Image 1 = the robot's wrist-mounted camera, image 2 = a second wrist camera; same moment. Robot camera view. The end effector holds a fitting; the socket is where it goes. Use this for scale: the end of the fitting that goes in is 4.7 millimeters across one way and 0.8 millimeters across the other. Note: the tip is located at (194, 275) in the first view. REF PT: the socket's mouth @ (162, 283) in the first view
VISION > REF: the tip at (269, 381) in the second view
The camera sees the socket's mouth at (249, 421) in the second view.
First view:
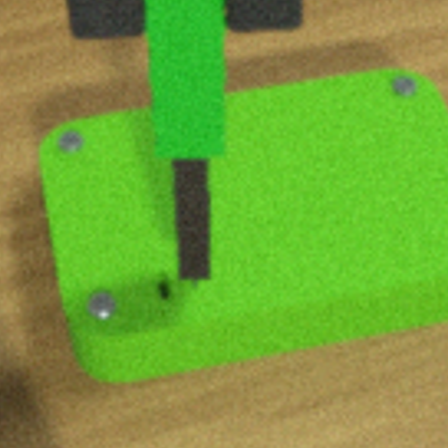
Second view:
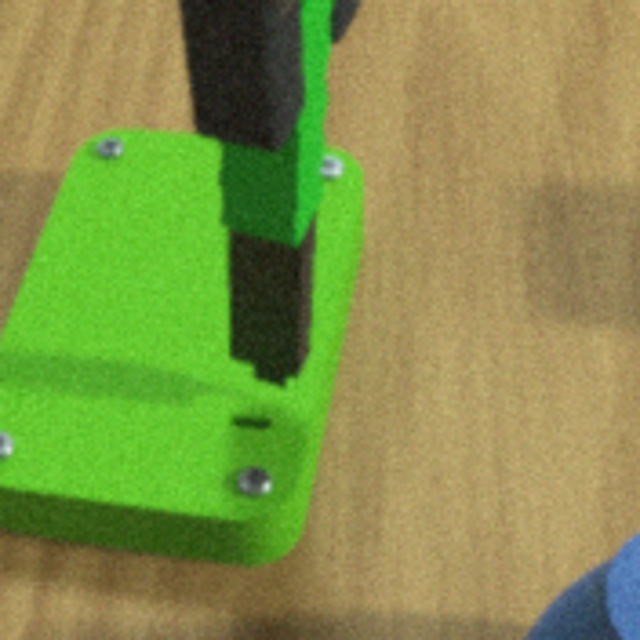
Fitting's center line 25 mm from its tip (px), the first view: (190, 163)
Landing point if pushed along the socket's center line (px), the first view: (195, 288)
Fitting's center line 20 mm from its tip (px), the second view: (271, 278)

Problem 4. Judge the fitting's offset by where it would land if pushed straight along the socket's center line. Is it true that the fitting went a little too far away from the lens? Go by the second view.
Yes

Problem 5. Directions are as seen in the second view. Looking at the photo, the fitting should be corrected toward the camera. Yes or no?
Yes
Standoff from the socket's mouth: 3 mm

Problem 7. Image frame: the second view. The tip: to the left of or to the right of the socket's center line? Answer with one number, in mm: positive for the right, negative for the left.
+3

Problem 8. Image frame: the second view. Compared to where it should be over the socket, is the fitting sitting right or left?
right

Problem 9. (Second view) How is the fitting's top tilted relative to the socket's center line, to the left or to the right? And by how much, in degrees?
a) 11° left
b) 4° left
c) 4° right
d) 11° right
c

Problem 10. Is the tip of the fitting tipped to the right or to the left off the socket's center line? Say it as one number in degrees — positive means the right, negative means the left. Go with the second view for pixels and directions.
-4
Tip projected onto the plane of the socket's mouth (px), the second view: (271, 395)
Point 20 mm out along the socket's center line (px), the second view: (237, 321)

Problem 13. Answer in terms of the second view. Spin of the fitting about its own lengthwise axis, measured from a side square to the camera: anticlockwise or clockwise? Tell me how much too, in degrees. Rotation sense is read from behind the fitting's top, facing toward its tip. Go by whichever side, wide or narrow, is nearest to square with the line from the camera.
Hard to tell from this view: somewhere between 35° clockwise and 6° clockwise. I'd look again from closer, or from another side.
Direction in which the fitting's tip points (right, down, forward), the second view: [0.00, 0.59, 0.81]

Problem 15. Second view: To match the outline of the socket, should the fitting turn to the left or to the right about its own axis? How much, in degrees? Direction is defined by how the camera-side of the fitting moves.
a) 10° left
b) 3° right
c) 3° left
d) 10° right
d

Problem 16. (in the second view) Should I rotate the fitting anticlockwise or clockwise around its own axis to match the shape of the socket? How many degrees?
10° anticlockwise
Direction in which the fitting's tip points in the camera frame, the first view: [0.04, 0.54, 0.84]
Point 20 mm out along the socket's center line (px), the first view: (153, 191)
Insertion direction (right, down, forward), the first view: [0.06, 0.59, 0.80]

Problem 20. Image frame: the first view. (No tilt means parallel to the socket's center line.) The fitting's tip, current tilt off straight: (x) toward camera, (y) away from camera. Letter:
y
